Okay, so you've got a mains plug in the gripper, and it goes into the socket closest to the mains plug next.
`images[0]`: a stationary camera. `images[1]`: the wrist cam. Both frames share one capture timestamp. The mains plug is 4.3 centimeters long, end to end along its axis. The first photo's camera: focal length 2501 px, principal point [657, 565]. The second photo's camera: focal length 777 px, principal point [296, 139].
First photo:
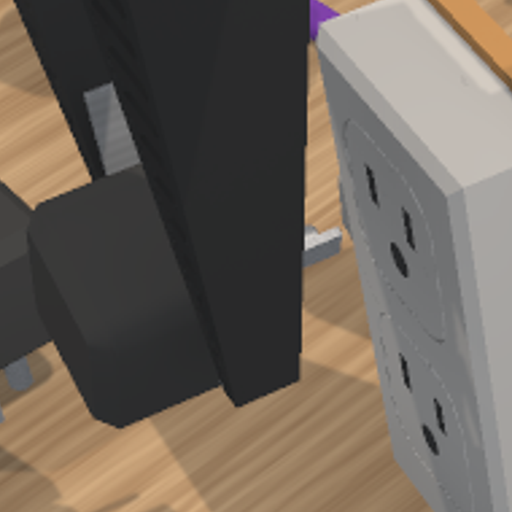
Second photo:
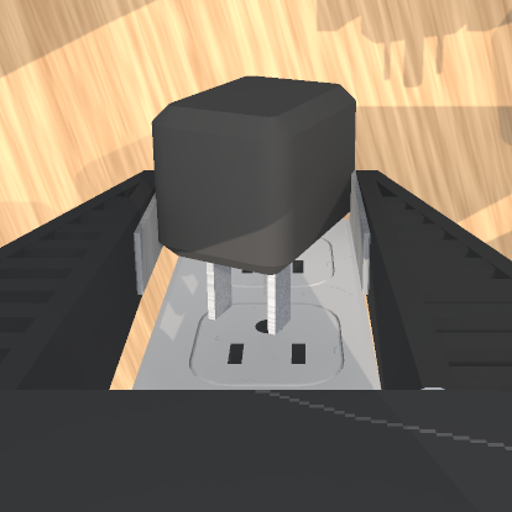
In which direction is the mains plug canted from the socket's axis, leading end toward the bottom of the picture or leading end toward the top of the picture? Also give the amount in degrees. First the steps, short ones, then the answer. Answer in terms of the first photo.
Leading end at [319, 220]
30 mm back along its center line: [140, 294]
If it were straight, that would be at [140, 294]
The difference has a component of 0.0 px toward the bottom of the picture
At about 6.76 px/mm, that's 0.0 / 6.76 = 0.0 mm
Its back end leans asin(0.0 / 30) = 0° that way
Answer: 0°

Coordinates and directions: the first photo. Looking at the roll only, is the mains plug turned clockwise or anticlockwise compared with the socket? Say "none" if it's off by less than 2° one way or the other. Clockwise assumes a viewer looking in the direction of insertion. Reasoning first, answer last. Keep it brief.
Across its leading end, its midline runs from [298, 182] to [340, 258]
Matched to the socket, that would run from [299, 195] to [339, 245]
So it's rolled about 26° clockwise
Answer: clockwise

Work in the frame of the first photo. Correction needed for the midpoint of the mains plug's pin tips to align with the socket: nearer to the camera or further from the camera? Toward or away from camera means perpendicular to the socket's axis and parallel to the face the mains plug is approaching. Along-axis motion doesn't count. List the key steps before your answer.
The first photo: leading end at [319, 220], socket at [394, 232]
The second photo: leading end at [262, 309], socket at [268, 340]
Let g be the gap along the axis, d the offset away from the first photo's camera, and s the offset downward in the first photo
s ≈ -6.2 mm
In the first photo it looks 9.9 mm out along the axis: 0.96 g + 0.27 d = 9.9
In the second photo it looks -1.1 mm across the axis (right is positive): 0.77 d - 0.63 s = -1.1
Solving: g = 12.1 mm, d = -6.5 mm
Answer: further
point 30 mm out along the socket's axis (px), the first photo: [222, 304]
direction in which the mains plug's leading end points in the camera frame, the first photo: [0.86, -0.42, 0.31]
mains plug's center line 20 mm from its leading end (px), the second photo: [260, 212]
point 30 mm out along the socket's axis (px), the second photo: [266, 206]
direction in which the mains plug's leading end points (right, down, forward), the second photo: [0.00, 0.96, 0.27]
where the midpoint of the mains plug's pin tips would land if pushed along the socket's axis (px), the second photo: [263, 363]
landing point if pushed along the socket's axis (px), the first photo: [389, 191]

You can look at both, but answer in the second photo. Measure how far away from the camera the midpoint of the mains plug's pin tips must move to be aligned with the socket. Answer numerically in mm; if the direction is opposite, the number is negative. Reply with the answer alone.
8.8

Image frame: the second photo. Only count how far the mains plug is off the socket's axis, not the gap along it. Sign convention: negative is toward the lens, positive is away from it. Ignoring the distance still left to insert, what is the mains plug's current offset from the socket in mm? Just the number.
-8.8

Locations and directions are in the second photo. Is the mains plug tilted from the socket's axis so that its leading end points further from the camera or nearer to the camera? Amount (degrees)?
0°
